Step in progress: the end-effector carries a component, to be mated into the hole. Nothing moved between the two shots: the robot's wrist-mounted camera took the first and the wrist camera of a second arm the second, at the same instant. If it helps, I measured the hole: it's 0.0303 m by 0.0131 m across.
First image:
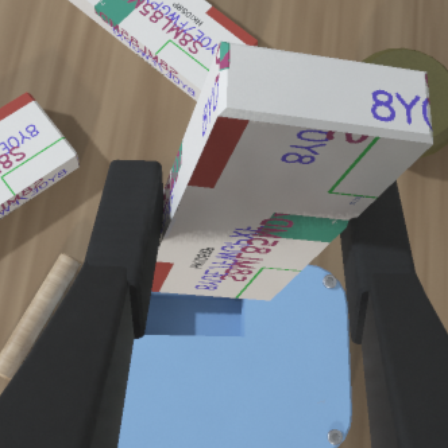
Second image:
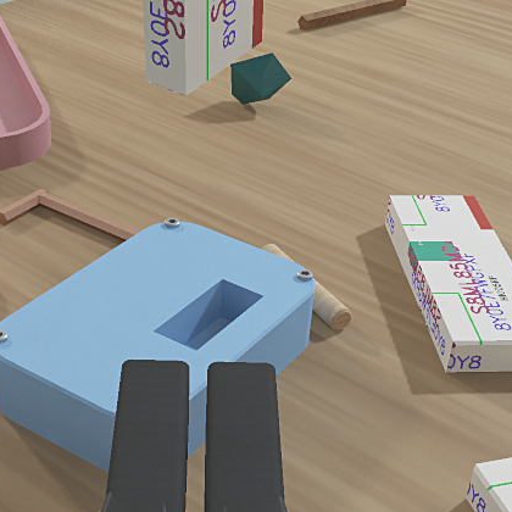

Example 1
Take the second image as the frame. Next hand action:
Swing the component's back end 2° to the right and 8° further from the camera, pivoting on its tip. Move the component 3.6 mm to the right and 1.4 mm nearer to the camera. Then slide it straight in.
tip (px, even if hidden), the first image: (206, 272)
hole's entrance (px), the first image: (192, 313)
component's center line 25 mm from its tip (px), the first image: (232, 234)
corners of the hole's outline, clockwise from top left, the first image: (141, 289), (245, 291), (244, 336), (138, 334)
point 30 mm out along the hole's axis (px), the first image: (196, 290)
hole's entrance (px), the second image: (210, 313)
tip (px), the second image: (205, 63)
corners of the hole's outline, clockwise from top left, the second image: (153, 331), (222, 278), (264, 296), (196, 350)
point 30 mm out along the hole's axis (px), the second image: (215, 208)
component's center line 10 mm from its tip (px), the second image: (205, 20)
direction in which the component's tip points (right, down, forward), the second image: [0.00, 0.70, 0.72]
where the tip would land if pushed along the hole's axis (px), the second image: (196, 309)
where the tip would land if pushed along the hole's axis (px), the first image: (195, 325)
